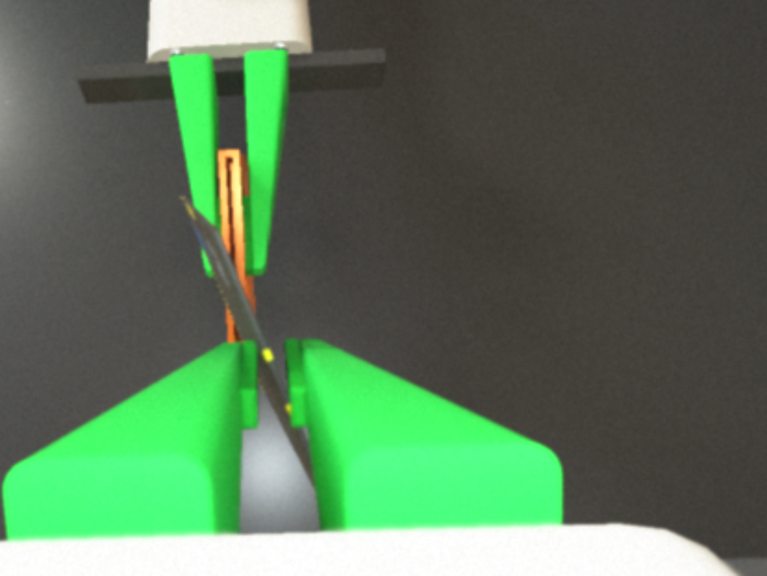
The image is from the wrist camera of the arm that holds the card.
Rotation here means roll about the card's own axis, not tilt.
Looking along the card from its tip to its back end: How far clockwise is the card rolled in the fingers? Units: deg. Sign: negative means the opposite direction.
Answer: +20

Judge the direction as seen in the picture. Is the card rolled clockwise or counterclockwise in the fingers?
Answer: Counterclockwise

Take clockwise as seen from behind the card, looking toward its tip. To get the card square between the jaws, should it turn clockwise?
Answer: Yes
